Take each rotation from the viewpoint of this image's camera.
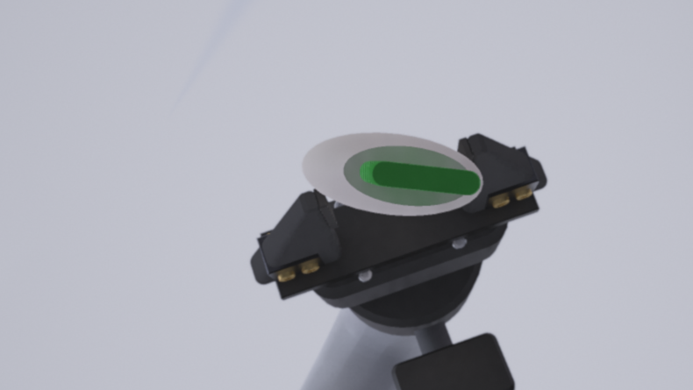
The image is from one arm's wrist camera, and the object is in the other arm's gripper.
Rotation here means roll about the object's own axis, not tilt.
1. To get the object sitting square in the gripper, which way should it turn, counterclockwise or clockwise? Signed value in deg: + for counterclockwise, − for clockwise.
25
